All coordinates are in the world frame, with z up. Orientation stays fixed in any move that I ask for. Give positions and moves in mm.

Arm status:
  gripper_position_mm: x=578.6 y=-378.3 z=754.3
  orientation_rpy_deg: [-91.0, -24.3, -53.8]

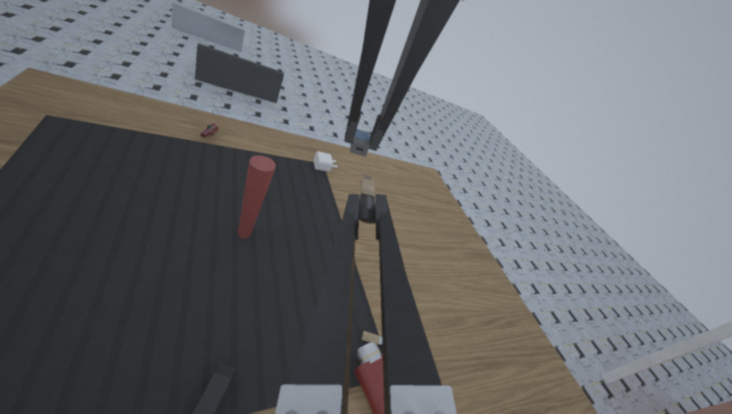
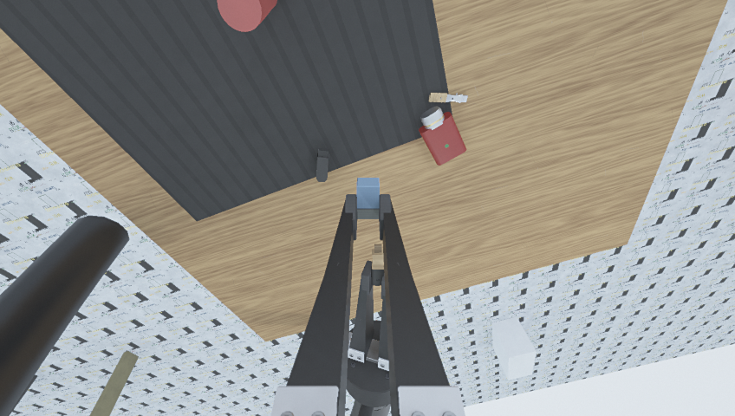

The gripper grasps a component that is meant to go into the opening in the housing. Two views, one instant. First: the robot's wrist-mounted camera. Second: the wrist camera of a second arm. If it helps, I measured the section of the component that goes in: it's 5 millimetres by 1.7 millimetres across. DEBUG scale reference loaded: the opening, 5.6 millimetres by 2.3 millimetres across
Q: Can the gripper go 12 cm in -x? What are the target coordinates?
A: x=458.6 y=-378.3 z=754.3
